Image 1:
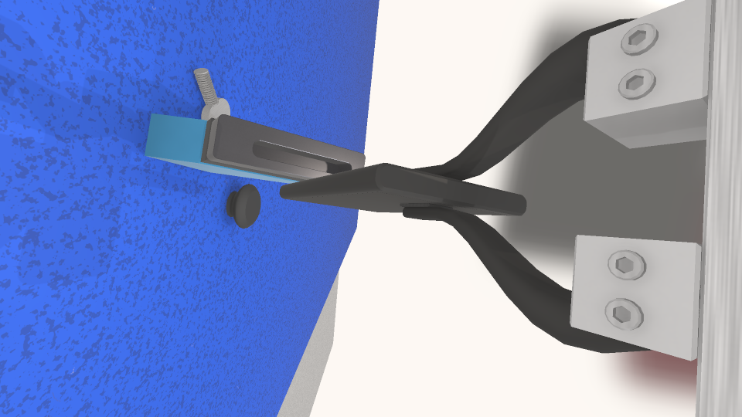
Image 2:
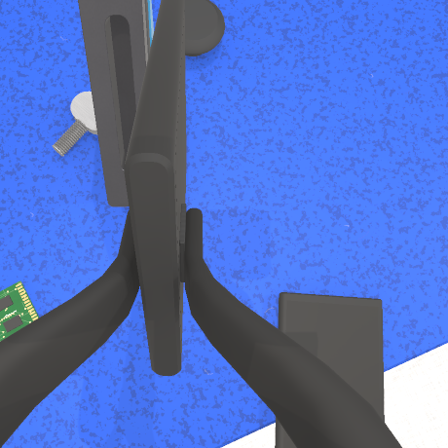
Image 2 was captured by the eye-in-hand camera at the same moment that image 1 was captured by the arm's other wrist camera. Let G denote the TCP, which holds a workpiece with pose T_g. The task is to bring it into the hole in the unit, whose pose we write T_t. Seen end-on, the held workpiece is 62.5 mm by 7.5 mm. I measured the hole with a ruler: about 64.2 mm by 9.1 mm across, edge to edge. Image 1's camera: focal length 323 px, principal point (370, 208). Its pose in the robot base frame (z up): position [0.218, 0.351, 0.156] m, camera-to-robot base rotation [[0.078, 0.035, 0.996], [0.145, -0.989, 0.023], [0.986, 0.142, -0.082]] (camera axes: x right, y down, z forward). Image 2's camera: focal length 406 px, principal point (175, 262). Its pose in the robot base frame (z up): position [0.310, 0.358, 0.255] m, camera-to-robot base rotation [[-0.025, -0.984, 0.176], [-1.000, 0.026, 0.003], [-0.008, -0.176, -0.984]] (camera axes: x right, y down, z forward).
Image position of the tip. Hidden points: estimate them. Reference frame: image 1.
(334, 199)

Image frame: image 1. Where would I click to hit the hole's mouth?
(306, 160)

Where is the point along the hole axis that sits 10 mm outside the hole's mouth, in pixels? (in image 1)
(314, 159)

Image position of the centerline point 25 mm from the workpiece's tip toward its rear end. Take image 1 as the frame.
(354, 198)

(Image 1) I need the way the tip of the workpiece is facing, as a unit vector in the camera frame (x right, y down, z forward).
[-0.50, 0.00, 0.86]

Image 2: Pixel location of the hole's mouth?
(124, 103)

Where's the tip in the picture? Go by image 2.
(175, 91)

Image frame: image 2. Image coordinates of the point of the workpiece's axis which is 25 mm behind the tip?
(173, 123)

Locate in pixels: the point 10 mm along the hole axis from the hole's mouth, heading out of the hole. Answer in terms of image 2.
(122, 111)

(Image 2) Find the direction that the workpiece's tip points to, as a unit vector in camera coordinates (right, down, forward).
[0.03, -0.71, 0.70]

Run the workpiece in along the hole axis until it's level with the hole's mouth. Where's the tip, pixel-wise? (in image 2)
(174, 74)

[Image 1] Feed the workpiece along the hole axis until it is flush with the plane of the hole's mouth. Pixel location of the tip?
(317, 198)

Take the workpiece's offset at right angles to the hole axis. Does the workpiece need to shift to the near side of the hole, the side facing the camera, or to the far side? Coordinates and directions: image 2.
far

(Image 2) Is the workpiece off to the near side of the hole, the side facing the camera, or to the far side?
near

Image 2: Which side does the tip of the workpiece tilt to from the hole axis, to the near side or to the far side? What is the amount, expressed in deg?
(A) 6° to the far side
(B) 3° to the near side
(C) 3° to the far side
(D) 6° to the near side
D

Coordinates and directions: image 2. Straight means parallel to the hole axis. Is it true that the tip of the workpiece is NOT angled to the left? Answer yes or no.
yes

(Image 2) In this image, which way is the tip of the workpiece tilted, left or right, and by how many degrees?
Right, 2 degrees

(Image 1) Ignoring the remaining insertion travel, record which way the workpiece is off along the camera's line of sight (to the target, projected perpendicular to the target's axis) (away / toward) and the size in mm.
Away, 6.1 mm

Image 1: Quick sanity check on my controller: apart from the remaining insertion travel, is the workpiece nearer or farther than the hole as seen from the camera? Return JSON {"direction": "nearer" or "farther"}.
{"direction": "farther"}
